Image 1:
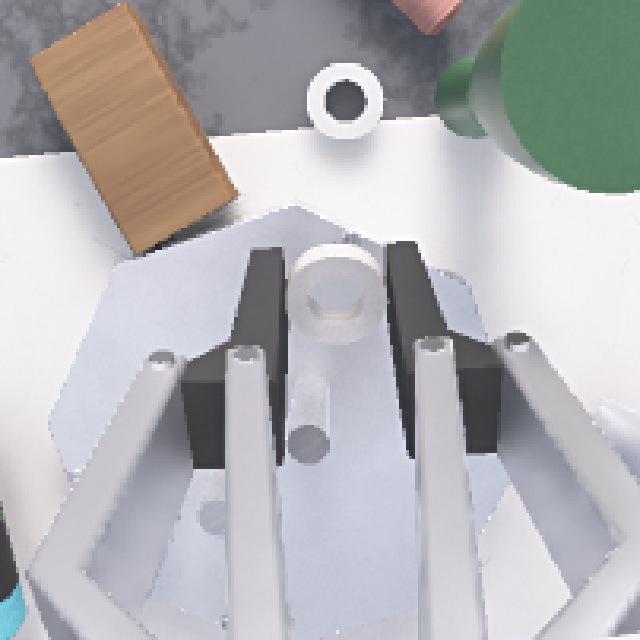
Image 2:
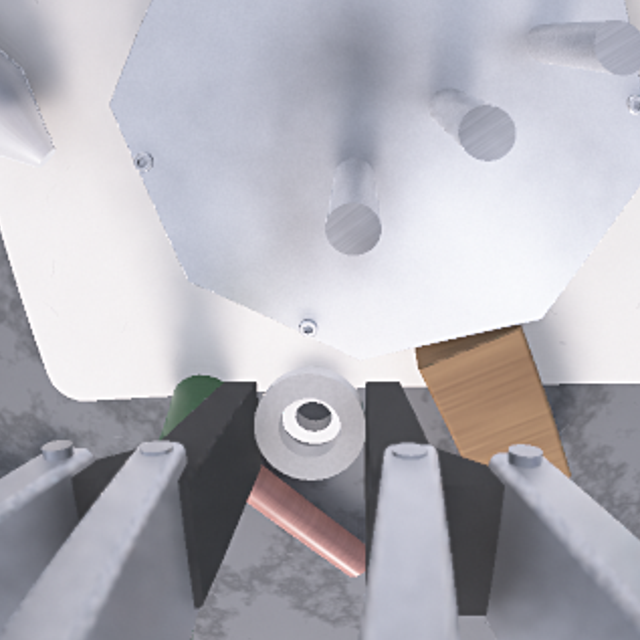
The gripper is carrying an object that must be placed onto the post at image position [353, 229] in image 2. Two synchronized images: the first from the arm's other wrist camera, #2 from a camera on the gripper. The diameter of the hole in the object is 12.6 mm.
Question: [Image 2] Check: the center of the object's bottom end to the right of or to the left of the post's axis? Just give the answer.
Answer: Left
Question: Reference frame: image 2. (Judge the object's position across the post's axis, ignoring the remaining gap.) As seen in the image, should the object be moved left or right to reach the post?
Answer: Right
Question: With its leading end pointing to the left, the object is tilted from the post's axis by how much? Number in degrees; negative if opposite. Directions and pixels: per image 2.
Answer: -2
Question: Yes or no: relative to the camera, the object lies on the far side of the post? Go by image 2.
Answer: Yes
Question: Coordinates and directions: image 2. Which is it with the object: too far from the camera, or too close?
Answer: Too far from the camera, 40.5 mm.
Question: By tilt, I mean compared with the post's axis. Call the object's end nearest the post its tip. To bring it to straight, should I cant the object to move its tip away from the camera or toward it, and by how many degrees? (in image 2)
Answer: Tip toward the camera, 18°
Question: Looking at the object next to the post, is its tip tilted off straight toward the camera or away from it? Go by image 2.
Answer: Its tip is tilted off away from the camera.
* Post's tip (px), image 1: [308, 444]
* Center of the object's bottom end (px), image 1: [336, 287]
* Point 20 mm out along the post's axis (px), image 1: [306, 475]
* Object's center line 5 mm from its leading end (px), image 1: [336, 297]
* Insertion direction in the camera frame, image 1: [-0.04, -0.03, 1.00]
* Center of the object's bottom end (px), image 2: [312, 418]
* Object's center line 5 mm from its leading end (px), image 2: [310, 426]
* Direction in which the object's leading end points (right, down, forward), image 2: [0.07, -0.35, 0.94]
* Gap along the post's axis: 0.49 cm
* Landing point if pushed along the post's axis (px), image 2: [313, 405]
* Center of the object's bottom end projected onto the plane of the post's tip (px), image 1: [335, 283]
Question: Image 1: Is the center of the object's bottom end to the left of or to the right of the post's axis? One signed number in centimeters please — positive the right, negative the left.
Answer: 0.58
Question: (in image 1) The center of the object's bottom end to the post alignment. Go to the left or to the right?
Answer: Left
